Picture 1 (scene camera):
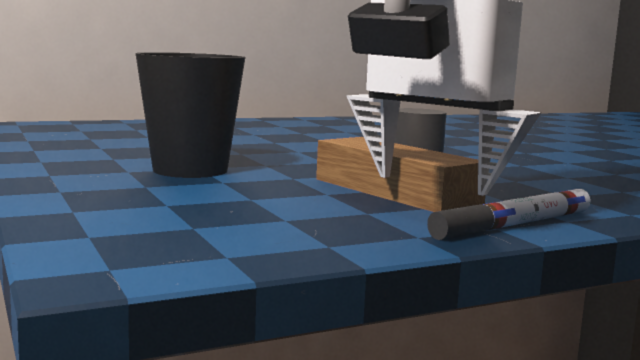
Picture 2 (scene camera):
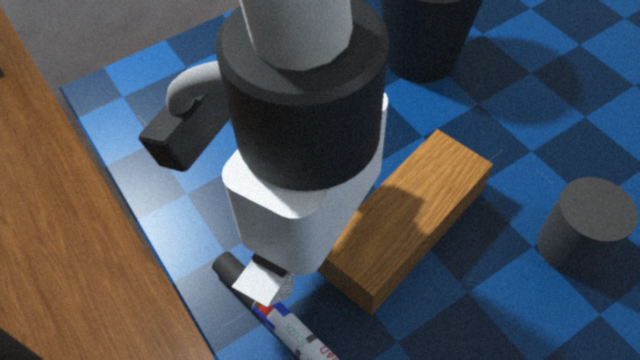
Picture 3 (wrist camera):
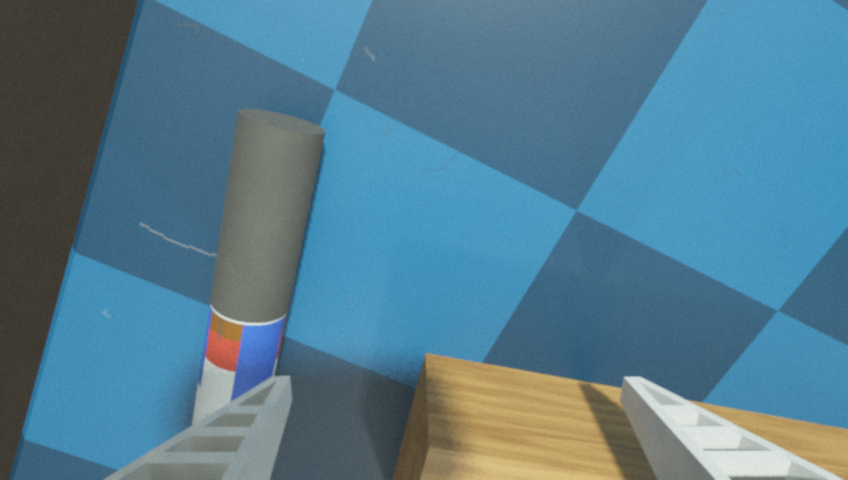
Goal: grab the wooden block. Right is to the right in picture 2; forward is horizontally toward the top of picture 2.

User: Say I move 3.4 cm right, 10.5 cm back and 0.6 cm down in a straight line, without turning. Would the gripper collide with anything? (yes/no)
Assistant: yes
